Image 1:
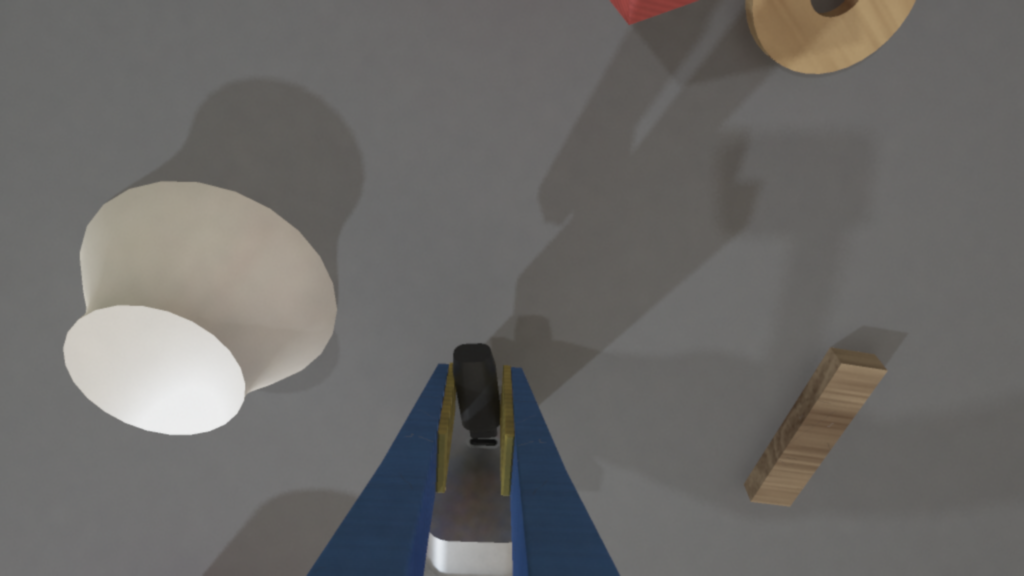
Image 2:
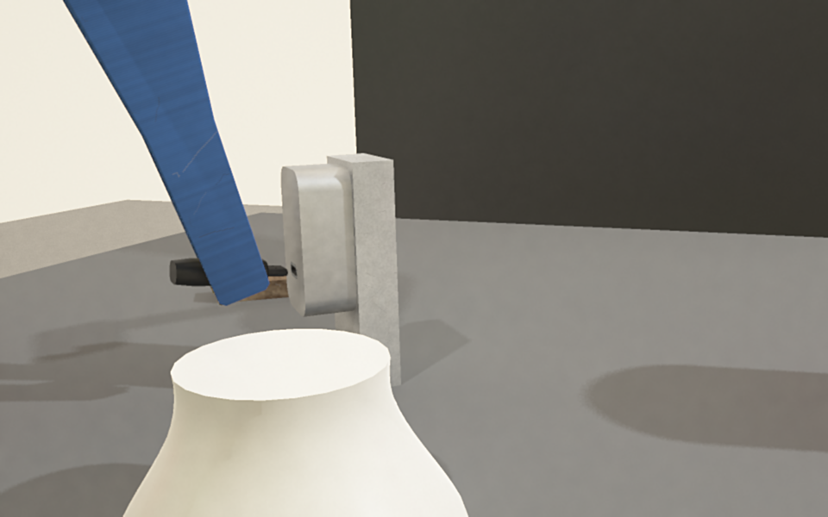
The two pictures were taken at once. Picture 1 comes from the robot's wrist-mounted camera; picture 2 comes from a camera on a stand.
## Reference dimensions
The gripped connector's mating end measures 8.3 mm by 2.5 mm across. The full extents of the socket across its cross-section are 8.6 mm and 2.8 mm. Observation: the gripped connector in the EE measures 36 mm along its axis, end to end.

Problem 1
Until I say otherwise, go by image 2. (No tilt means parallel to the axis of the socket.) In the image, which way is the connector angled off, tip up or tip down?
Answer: Tip down
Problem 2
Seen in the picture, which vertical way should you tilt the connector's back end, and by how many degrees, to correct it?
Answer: Down, 4.8°
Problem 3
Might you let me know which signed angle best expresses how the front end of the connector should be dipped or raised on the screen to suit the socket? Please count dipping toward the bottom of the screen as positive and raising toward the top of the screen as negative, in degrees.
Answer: -4.8°
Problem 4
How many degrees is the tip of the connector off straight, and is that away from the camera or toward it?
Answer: 8.7°, away from the camera
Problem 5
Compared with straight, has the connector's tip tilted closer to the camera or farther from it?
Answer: Farther from the camera.
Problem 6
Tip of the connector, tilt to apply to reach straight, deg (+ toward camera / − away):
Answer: 8.7°
